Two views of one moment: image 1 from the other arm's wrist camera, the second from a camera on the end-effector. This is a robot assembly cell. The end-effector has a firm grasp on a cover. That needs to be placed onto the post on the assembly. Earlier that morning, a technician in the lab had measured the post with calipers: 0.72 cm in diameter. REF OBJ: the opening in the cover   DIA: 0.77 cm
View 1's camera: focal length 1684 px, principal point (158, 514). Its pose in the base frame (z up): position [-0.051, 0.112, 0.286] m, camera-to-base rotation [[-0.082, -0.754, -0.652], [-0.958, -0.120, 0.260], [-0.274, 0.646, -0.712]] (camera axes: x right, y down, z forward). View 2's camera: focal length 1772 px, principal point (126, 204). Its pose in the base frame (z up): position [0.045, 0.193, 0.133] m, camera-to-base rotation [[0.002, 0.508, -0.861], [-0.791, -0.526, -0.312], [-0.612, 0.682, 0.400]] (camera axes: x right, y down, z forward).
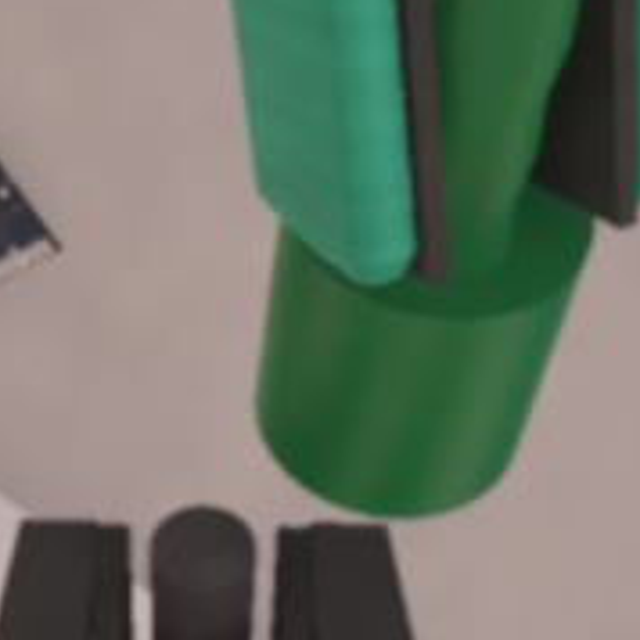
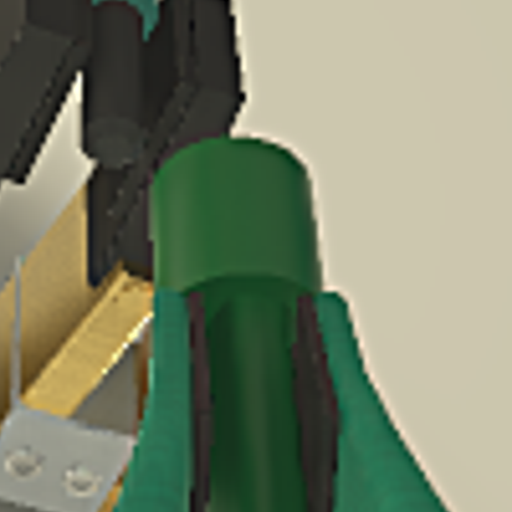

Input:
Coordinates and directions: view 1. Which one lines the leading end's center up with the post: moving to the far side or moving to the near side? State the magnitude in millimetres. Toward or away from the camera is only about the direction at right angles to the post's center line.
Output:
near side, 5.8 mm
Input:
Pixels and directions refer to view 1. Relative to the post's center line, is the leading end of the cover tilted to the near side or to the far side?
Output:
far side
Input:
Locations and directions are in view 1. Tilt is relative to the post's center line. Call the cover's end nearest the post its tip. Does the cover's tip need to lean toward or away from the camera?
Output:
It needs to lean toward the camera.
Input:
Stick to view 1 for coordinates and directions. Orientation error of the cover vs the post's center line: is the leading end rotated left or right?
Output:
left
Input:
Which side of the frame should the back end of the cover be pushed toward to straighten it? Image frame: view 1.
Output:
Left
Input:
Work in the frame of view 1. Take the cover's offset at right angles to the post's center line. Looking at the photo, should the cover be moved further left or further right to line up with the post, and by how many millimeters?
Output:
Further left, 11.2 mm
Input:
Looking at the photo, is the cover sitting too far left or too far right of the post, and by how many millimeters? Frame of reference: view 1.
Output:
Too far right, 11.2 mm
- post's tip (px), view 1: (203, 533)
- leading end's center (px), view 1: (386, 411)
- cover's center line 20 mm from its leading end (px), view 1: (443, 185)
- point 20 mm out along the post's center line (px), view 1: (205, 312)
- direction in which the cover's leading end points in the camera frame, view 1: [-0.04, 0.56, 0.83]
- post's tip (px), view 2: (112, 149)
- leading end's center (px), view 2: (231, 191)
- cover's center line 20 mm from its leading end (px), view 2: (243, 338)
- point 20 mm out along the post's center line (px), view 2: (111, 276)
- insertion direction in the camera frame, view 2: [0.00, -0.66, 0.75]
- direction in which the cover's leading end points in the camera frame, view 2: [-0.02, -0.73, 0.68]
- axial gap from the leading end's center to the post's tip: 6.7 mm
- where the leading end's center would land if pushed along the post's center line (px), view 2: (228, 151)
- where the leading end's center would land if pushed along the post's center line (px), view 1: (377, 479)
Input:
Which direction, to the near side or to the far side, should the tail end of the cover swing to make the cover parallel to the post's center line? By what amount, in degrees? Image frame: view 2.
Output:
near side, 6°
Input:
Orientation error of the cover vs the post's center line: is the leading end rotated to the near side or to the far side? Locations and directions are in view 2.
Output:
near side
